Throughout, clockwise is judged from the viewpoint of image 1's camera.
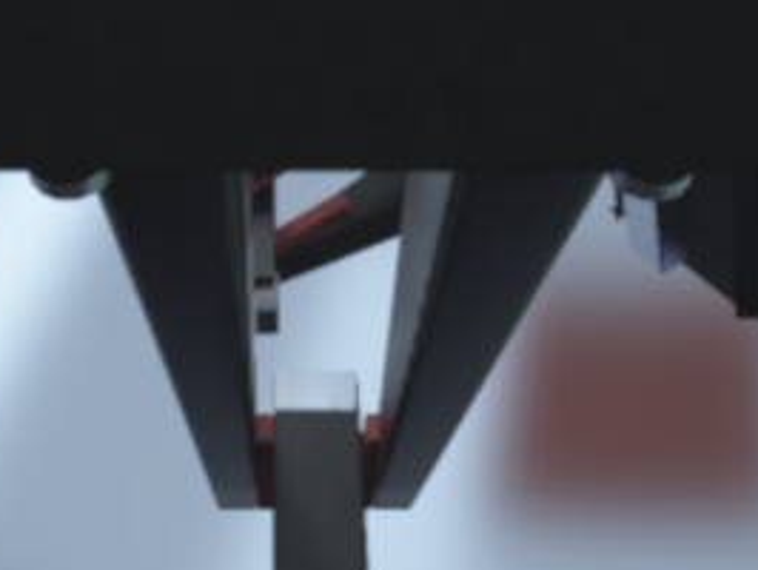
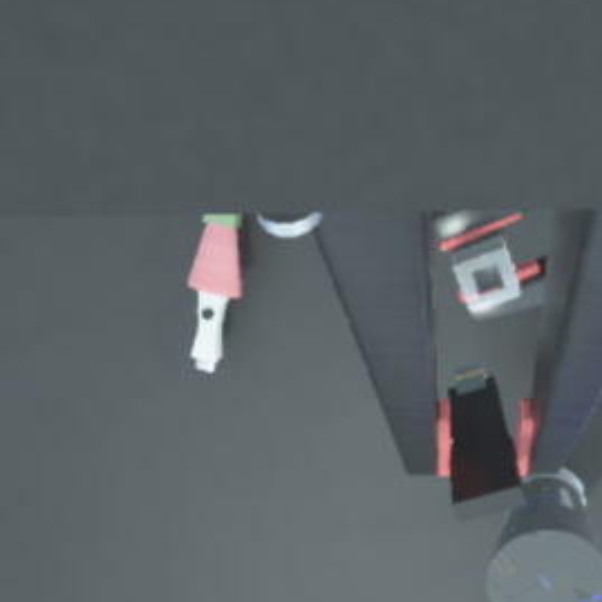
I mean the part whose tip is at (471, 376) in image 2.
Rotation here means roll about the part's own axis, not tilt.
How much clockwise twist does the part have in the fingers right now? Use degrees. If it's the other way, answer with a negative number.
+17
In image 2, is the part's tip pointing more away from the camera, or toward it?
Away
